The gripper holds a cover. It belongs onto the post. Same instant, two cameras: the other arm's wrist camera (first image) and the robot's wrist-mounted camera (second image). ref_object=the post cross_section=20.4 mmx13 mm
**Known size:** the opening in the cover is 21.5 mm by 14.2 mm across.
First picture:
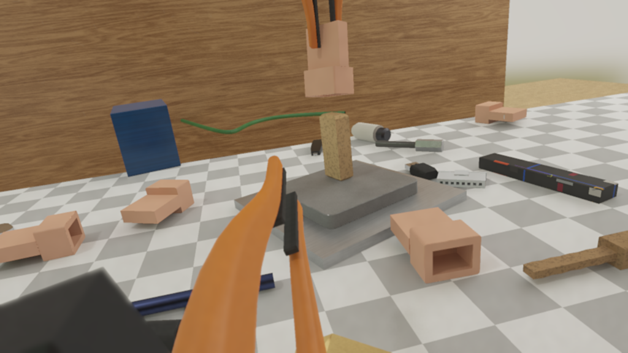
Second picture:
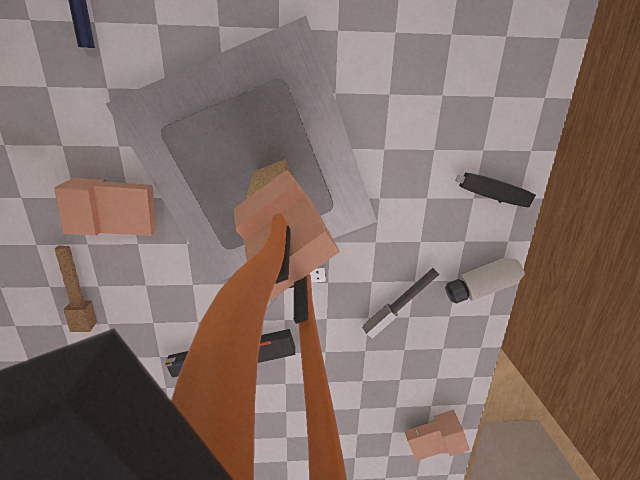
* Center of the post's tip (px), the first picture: (333, 113)
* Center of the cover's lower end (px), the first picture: (329, 95)
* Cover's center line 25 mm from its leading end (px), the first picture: (327, 61)
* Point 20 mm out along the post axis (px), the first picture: (331, 87)
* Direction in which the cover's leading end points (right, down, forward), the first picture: [0.06, 0.99, 0.15]
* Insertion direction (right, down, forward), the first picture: [0.11, 0.94, 0.33]
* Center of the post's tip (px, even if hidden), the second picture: (270, 200)
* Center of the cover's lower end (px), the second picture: (275, 207)
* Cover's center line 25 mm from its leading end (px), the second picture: (283, 233)
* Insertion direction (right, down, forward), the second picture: [-0.07, -0.41, 0.91]
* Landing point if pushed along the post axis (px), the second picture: (276, 198)
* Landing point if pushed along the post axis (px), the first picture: (331, 113)
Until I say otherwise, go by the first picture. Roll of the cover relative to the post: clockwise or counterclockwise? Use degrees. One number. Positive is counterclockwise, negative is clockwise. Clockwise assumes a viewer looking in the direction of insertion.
13
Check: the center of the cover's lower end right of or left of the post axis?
Left
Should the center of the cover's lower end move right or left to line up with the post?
Right
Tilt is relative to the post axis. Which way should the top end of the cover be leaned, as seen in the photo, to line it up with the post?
Left
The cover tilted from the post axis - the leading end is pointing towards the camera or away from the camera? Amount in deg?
11 degrees towards
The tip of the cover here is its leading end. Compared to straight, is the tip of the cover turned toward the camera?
Yes
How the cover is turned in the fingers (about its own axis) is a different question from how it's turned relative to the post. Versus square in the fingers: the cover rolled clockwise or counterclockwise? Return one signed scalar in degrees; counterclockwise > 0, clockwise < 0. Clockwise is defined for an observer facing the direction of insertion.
14
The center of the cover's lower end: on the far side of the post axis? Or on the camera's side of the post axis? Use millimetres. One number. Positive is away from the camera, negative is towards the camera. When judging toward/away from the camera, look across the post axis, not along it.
2.5
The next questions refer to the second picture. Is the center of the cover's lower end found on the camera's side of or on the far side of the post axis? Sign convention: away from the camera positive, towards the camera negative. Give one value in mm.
-1.6
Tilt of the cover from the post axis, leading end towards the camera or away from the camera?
Towards
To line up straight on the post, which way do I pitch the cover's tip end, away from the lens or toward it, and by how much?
Away from the lens, 3°
